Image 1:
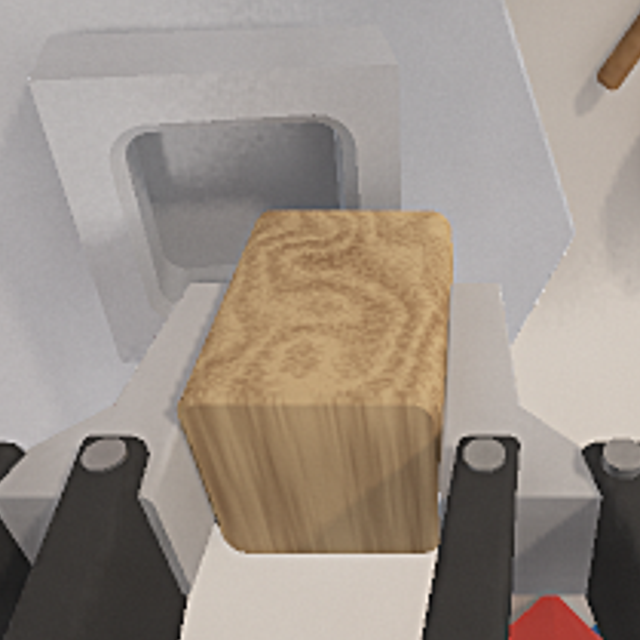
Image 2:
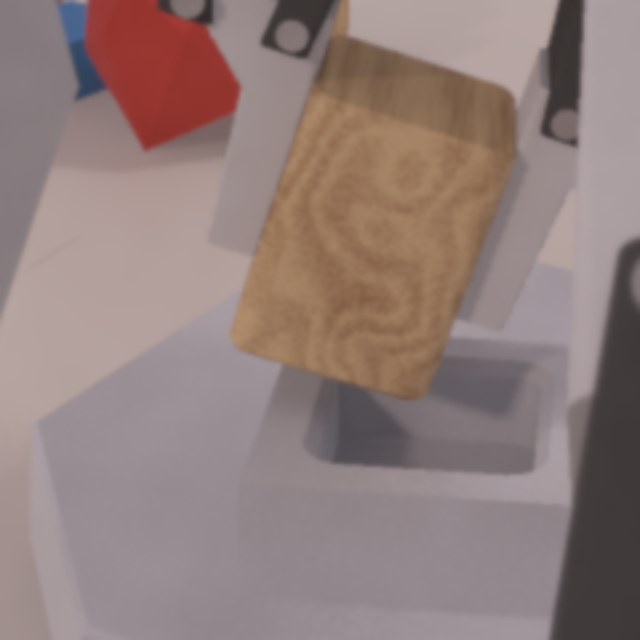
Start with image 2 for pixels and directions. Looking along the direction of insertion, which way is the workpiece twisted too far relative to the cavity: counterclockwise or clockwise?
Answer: counterclockwise
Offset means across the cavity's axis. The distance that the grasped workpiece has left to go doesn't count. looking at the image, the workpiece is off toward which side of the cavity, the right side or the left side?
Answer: the left side
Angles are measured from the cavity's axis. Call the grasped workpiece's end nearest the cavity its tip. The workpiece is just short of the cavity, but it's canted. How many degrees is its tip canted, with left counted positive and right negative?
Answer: +16°
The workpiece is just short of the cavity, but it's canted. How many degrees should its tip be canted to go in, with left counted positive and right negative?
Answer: -16°
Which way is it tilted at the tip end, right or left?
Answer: left
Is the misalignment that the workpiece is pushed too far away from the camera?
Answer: Yes
